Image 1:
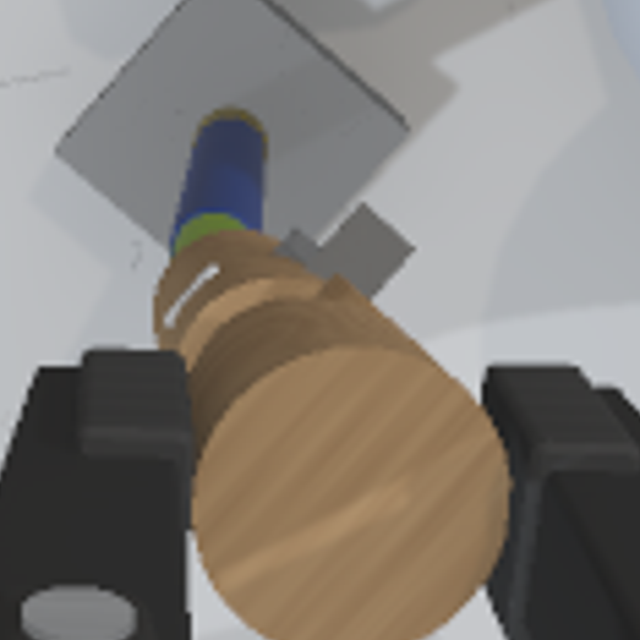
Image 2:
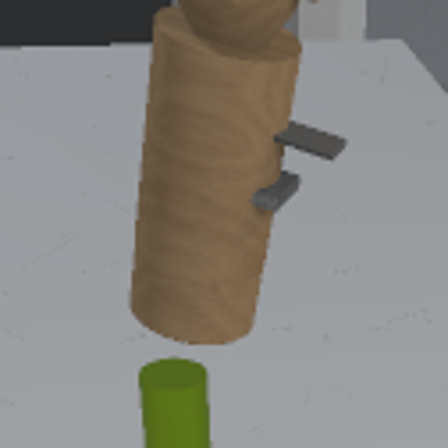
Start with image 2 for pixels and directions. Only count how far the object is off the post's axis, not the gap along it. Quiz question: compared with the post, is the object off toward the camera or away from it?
Toward it
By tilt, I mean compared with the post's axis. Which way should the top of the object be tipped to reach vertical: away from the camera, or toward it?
away
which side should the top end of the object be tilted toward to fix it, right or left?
left
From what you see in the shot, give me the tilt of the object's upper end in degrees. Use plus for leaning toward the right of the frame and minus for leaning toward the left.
10°
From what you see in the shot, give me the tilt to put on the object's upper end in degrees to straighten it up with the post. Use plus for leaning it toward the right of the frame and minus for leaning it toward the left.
-10°
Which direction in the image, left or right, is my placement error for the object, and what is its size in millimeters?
Right, 3 mm
